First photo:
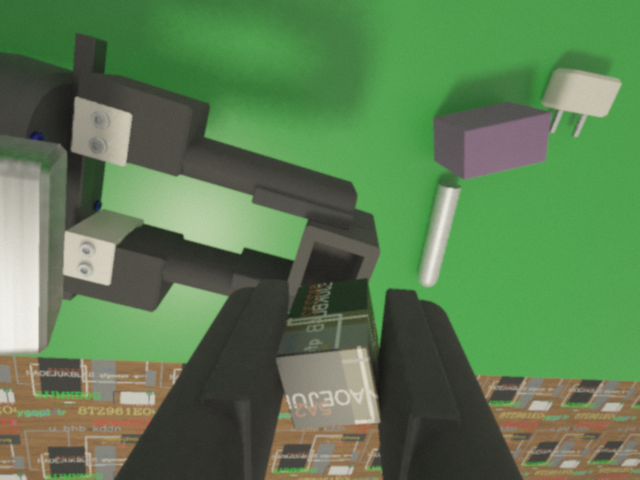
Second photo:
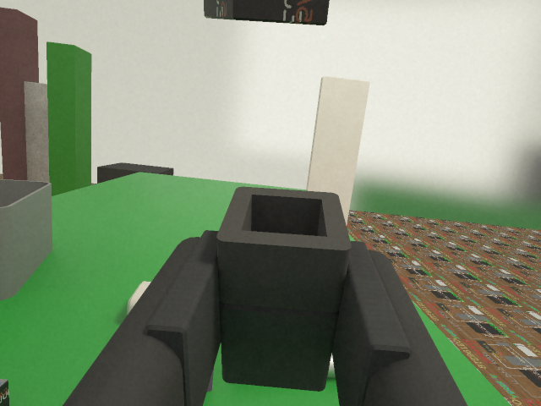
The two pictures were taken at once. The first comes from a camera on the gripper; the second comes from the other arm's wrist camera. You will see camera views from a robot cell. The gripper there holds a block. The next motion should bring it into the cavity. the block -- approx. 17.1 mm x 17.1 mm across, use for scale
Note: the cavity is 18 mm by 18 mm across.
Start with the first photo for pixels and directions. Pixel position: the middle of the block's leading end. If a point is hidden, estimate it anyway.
(339, 312)
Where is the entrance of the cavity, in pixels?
(331, 271)
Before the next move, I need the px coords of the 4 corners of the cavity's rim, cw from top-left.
(314, 240), (364, 256), (347, 301), (299, 285)
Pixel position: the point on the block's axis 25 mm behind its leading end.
(330, 378)
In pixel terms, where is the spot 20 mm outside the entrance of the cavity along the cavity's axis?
(328, 298)
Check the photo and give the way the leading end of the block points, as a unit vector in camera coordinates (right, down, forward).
[0.11, -0.35, 0.93]
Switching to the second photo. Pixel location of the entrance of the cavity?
(285, 213)
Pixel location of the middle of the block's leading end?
(261, 21)
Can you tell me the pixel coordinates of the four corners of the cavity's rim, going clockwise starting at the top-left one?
(251, 194), (321, 199), (327, 236), (241, 230)
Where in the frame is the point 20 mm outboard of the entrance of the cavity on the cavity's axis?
(291, 127)
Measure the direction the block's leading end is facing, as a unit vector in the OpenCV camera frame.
[-0.06, 0.87, 0.49]
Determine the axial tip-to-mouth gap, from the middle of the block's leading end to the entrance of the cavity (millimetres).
38.7 mm
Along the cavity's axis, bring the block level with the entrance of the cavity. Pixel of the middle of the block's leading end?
(257, 207)
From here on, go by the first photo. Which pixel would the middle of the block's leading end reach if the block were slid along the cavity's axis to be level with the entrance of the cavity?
(342, 256)
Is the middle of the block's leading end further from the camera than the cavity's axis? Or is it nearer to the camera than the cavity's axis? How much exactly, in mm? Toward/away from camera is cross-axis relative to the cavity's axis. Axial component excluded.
Nearer, 6.2 mm
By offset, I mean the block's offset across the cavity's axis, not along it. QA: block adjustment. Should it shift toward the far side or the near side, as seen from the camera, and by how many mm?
Far side, 6.2 mm
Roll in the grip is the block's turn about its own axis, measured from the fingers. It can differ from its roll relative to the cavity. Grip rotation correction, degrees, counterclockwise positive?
-14°
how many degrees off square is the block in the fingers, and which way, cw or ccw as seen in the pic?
14° ccw
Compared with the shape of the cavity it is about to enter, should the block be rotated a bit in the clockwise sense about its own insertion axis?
Yes
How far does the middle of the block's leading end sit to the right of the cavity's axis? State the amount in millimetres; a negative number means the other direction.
3.3
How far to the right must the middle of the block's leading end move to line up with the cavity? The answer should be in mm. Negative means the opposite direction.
-3.3
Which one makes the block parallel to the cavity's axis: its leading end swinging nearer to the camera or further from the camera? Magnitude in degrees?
Further, 1°
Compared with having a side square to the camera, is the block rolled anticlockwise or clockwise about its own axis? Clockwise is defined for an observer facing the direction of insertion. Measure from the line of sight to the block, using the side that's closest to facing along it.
Anticlockwise
